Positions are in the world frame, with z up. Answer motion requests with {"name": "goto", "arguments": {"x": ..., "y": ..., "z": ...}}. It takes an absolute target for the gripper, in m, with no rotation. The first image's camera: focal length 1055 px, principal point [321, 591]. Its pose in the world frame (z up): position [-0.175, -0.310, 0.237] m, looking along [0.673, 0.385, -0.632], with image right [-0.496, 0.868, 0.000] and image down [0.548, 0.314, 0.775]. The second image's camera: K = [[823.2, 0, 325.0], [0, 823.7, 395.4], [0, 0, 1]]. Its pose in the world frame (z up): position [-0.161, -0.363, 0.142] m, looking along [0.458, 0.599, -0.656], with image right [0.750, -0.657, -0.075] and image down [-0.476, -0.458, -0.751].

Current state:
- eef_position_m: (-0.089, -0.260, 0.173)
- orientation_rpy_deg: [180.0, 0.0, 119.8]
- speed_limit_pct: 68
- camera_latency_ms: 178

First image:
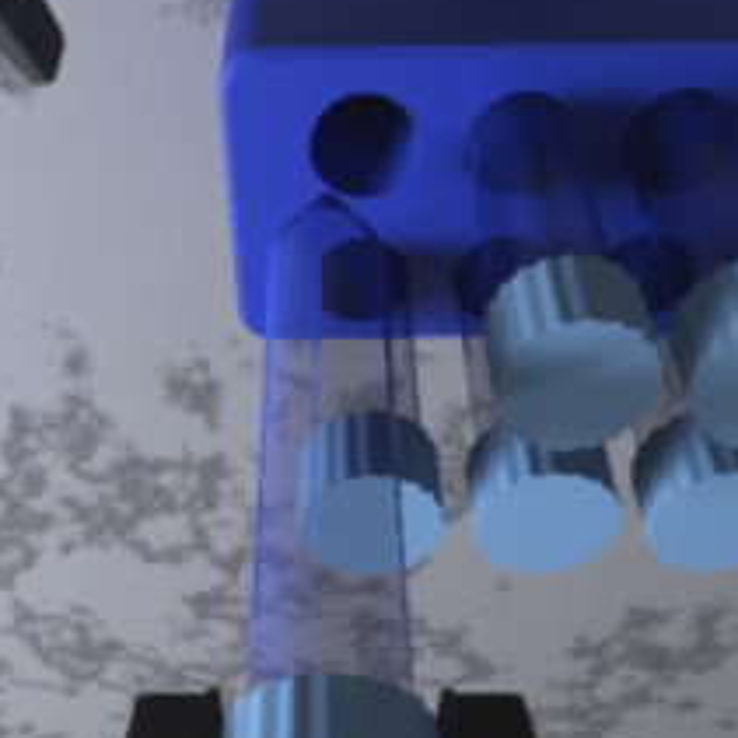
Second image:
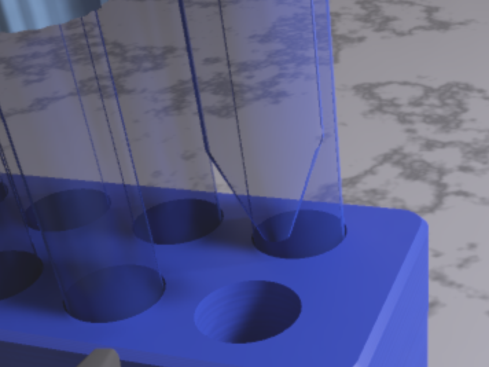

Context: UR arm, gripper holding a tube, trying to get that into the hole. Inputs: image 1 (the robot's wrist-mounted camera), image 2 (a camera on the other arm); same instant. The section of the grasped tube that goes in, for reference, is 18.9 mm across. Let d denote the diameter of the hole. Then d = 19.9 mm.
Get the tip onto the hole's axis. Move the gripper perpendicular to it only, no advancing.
{"name": "goto", "arguments": {"x": -0.094, "y": -0.255, "z": 0.173}}
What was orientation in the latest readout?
[180.0, 0.0, 119.8]
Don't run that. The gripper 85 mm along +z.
{"name": "goto", "arguments": {"x": -0.089, "y": -0.260, "z": 0.258}}
